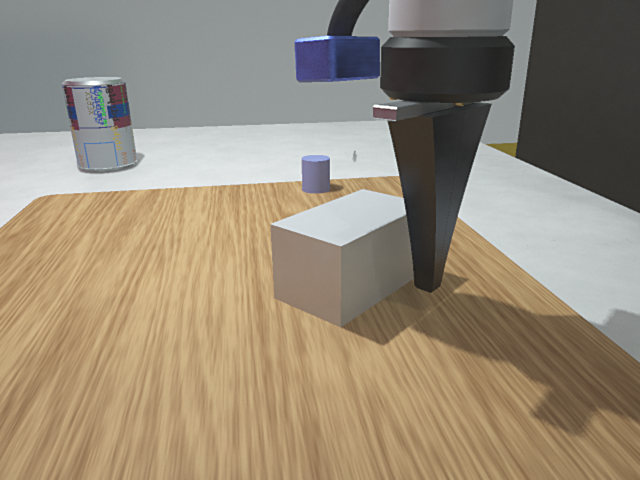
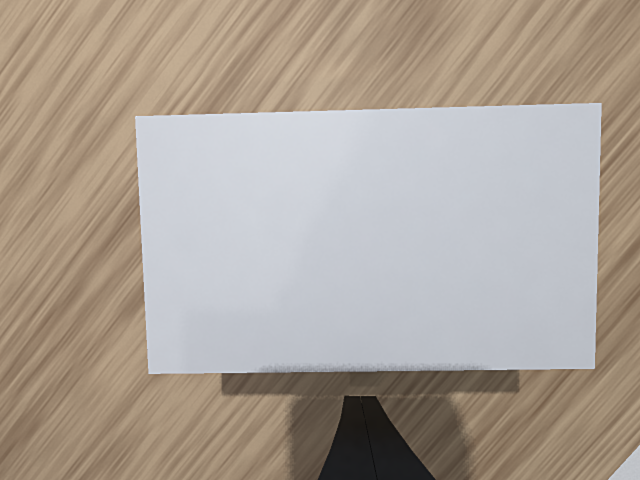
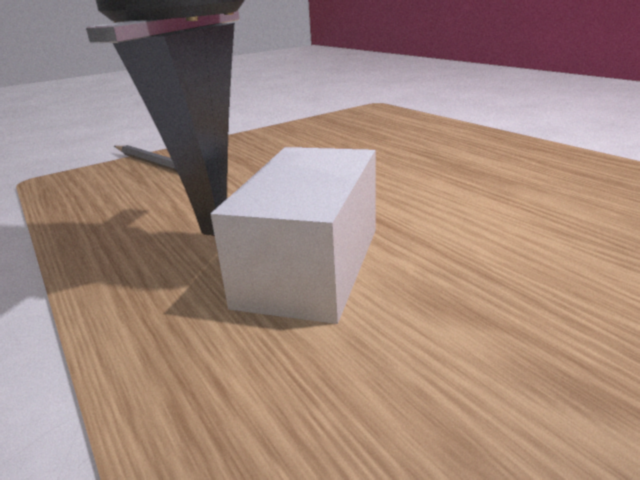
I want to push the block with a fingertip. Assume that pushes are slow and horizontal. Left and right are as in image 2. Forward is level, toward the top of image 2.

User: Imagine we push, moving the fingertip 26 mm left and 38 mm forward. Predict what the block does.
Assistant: It slides, and turns clockwise by about 20° (seen from above).

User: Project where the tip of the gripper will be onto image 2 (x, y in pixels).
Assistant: (277, 293)

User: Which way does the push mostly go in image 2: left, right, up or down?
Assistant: up

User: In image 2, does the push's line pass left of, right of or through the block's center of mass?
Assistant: Left of it
